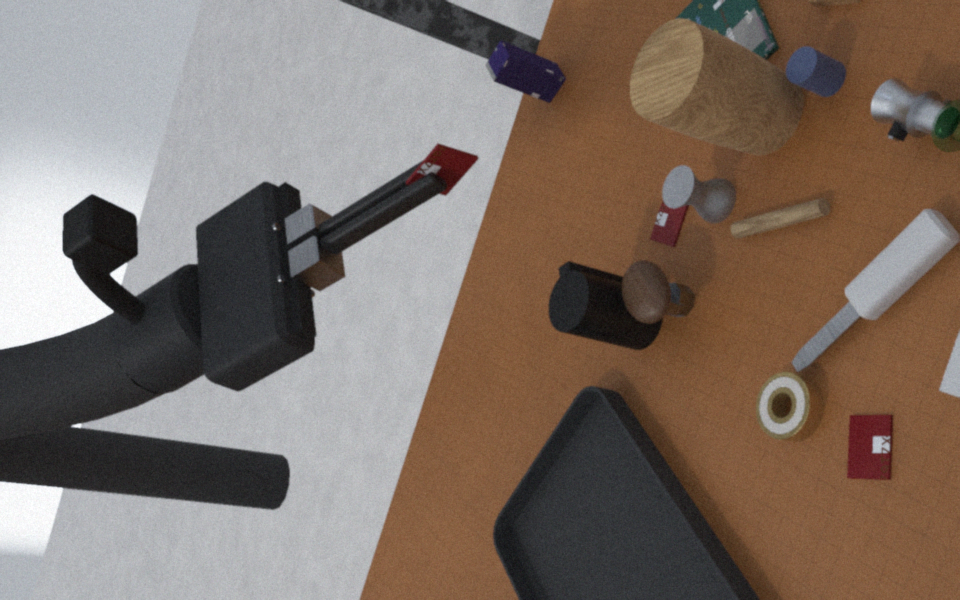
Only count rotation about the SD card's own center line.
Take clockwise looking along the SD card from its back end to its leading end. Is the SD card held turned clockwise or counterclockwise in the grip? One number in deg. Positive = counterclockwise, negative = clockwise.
2
